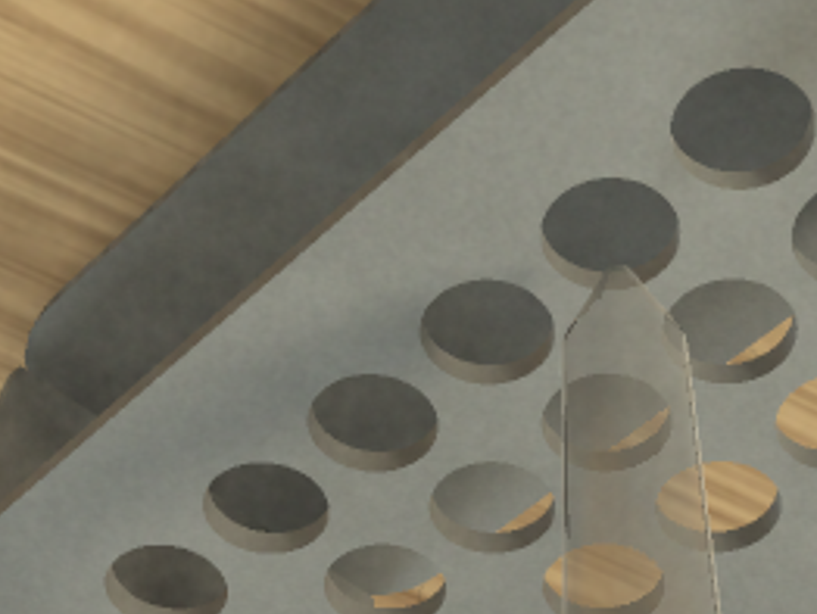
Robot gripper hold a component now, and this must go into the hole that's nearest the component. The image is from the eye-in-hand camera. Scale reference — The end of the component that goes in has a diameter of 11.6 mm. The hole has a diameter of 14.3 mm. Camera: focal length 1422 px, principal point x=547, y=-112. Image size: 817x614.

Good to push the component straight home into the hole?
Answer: Yes. It's lined up and straight, so guide it straight in.

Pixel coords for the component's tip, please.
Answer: x=618, y=276

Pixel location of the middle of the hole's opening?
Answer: x=610, y=235

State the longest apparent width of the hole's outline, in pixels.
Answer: 140 px

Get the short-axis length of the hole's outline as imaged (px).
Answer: 112 px

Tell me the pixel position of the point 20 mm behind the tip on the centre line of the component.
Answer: x=629, y=433

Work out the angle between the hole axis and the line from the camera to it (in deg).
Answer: 39 deg

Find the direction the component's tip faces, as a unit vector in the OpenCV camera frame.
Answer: [0.00, -0.42, 0.91]

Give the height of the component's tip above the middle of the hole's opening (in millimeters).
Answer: 6 mm

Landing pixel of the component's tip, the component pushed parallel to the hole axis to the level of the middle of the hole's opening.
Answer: x=615, y=233
